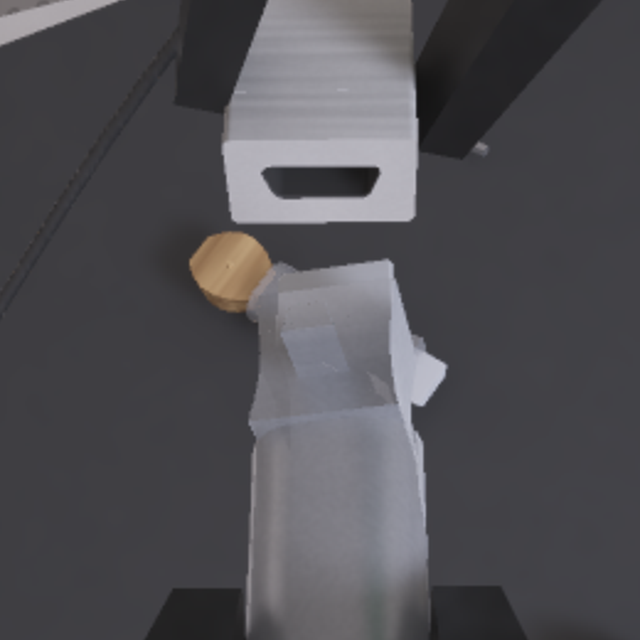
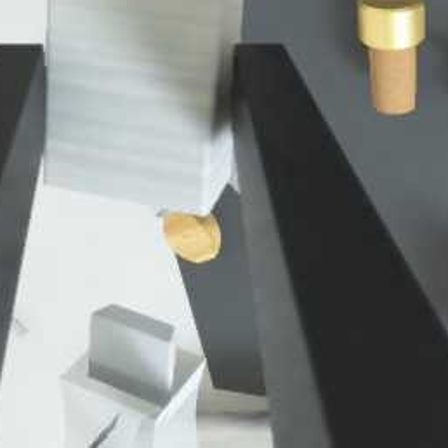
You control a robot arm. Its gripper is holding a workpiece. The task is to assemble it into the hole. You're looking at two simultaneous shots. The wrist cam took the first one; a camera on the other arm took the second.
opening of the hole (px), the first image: (321, 182)
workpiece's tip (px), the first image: (338, 277)
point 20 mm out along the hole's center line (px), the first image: (320, 296)
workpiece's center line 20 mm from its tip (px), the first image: (338, 409)
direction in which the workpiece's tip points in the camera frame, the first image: [0.00, -0.86, 0.50]
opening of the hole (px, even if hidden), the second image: (138, 178)
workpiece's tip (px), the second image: (136, 320)
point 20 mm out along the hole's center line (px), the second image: (132, 294)
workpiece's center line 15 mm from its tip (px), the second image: (132, 405)
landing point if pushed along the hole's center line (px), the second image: (142, 195)
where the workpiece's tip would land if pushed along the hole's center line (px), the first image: (338, 155)
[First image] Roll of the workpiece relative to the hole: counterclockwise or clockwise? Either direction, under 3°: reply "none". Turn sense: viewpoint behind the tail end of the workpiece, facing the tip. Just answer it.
counterclockwise
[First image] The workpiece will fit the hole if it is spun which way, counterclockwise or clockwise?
clockwise
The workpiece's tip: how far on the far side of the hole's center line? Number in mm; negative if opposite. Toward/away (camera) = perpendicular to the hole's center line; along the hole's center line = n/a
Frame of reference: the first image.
-5
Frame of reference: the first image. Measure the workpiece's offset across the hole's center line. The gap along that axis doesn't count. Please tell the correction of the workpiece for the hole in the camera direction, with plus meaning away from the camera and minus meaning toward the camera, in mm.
+5 mm
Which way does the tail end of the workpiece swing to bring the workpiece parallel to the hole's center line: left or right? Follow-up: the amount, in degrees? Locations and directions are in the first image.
0°
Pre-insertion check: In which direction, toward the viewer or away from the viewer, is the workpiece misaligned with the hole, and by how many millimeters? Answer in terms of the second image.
Toward the viewer, 6 mm
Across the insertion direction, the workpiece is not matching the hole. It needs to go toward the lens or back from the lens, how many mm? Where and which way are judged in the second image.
Back from the lens, 6 mm.
